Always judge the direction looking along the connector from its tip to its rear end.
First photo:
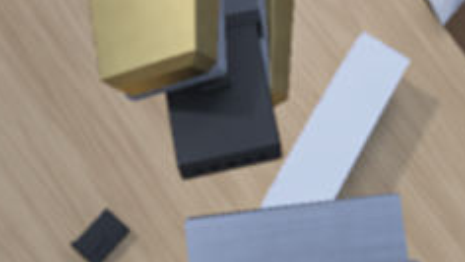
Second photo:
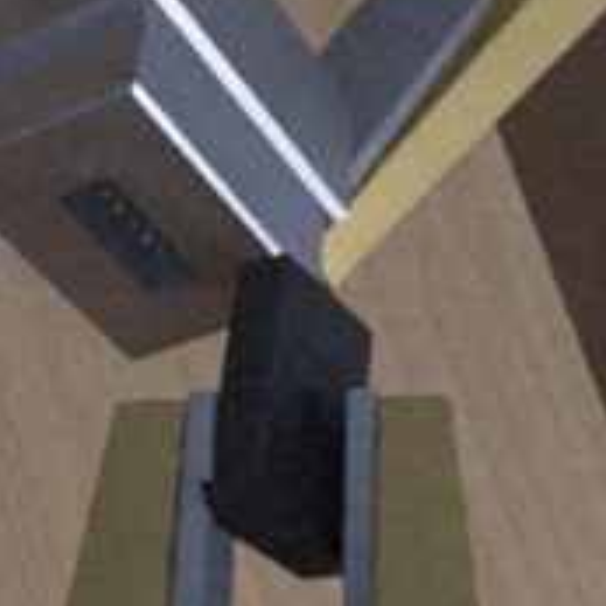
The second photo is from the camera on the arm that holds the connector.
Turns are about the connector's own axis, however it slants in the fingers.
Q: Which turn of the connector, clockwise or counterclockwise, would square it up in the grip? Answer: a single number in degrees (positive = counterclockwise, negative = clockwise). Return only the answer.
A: 27
